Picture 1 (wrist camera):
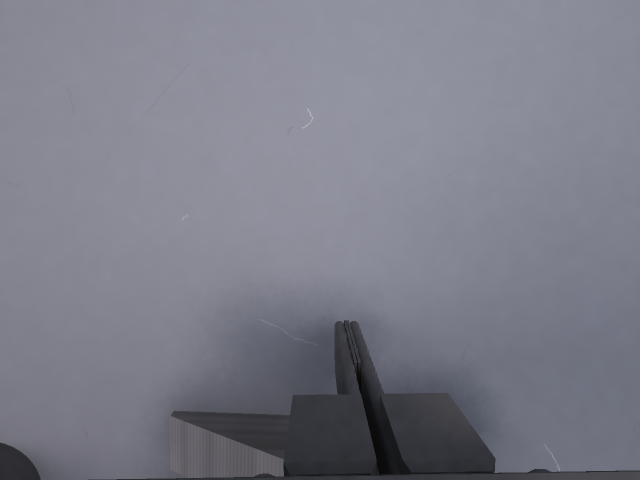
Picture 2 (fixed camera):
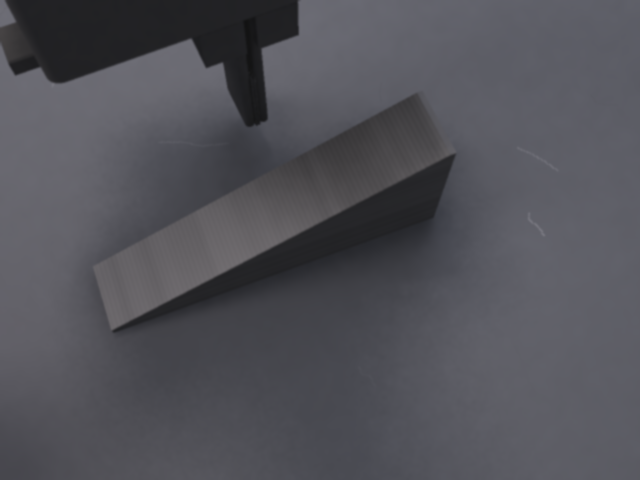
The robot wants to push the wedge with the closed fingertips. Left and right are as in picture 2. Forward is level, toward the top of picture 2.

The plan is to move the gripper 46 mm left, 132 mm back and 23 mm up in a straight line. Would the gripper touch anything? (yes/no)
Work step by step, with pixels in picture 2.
Path of the gripper's tip: (247, 104) to (50, 463)
Height above the table: 12 mm to 35 mm
After 37 mm, a finger hits the wedge at (210, 203).
Answer: yes
